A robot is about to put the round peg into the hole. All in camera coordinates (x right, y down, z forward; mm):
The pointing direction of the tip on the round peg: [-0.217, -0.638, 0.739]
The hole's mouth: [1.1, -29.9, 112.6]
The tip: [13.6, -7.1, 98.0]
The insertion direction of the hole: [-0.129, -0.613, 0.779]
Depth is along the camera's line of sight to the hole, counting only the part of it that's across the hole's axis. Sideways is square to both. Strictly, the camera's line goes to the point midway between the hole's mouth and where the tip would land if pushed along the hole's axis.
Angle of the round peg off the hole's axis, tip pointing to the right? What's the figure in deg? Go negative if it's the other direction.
-3.9

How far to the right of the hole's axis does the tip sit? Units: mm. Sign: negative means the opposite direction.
5.3

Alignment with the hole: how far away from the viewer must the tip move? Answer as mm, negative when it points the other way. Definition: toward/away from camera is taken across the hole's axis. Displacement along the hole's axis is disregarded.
-11.5

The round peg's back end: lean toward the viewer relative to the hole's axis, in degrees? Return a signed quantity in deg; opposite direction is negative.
-4.2
